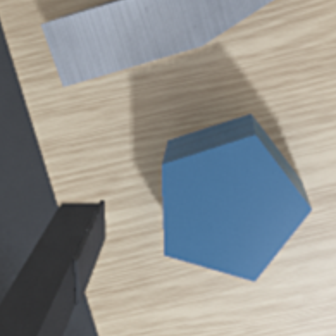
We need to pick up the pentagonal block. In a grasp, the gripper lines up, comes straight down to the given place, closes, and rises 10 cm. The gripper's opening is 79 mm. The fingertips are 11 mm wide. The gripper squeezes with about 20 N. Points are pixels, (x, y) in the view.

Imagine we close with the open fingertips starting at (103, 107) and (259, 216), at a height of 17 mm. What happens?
A finger hits the pentagonal block on the way in.
